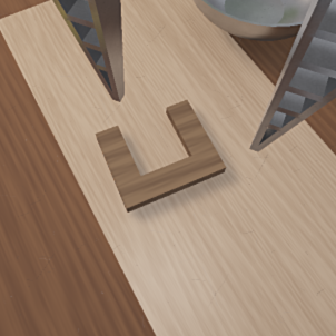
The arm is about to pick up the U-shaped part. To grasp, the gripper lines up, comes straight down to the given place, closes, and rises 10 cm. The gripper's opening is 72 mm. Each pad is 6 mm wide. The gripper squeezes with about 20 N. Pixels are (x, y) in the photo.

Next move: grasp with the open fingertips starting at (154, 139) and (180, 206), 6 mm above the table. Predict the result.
It's held firmly, and lifts cleanly.
